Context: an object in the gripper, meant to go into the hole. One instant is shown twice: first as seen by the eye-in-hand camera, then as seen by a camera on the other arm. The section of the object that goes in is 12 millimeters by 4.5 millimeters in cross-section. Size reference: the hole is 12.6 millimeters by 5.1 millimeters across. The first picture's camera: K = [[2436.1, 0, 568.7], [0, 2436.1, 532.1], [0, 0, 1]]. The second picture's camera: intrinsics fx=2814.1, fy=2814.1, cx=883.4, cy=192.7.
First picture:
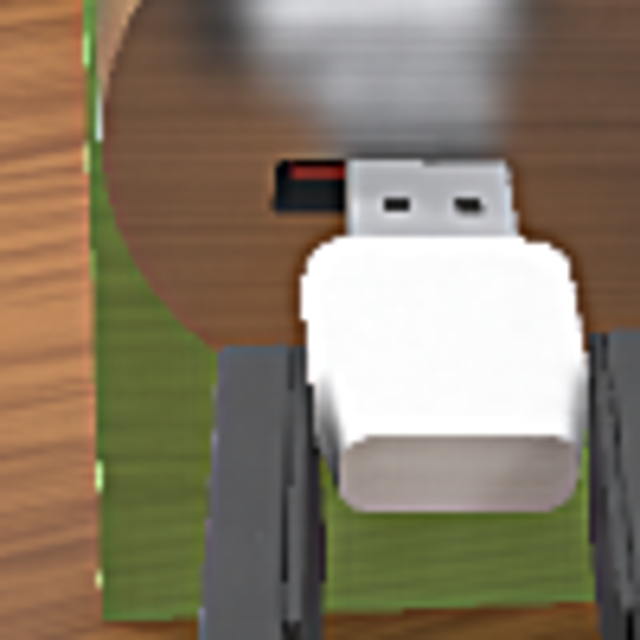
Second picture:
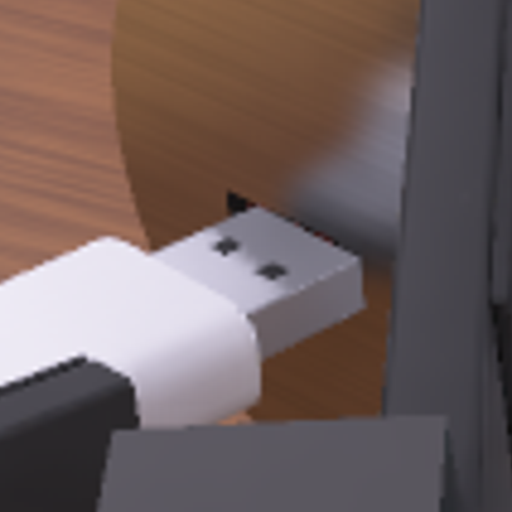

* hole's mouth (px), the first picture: (357, 187)
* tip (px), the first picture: (425, 184)
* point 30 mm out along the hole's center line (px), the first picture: (402, 461)
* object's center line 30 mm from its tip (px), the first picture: (457, 453)
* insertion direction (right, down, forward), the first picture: [-0.16, -0.71, 0.68]
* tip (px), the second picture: (311, 255)
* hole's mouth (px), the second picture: (284, 243)
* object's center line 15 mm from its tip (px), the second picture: (148, 334)
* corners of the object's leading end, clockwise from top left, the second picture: (258, 203), (362, 257), (366, 309), (263, 254)
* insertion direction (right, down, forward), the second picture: [0.60, -0.40, 0.69]
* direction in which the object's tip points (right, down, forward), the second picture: [0.64, -0.36, 0.67]
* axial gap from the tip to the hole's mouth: 0.0015 m
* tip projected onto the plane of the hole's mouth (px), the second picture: (326, 247)
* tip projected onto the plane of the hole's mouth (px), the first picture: (422, 171)
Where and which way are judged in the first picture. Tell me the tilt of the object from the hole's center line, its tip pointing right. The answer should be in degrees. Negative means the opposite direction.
3
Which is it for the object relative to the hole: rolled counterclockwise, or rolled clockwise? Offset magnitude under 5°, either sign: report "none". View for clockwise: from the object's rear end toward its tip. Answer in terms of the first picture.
none
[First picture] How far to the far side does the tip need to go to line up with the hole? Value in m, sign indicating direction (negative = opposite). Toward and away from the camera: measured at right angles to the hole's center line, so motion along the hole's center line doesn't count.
0.0005
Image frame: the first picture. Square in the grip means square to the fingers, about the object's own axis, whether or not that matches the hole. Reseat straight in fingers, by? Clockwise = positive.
-6°
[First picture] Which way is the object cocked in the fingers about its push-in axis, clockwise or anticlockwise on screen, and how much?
clockwise, 6°
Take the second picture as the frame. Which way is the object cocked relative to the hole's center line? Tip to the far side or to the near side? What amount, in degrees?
near side, 2°
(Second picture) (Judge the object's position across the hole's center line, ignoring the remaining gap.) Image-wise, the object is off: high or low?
Low
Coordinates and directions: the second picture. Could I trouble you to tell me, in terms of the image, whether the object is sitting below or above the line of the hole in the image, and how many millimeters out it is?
Below, 1.8 mm
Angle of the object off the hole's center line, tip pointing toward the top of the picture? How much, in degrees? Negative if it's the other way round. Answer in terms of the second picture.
-3
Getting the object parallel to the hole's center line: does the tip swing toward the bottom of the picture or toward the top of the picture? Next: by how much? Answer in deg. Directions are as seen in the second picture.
up, 3°
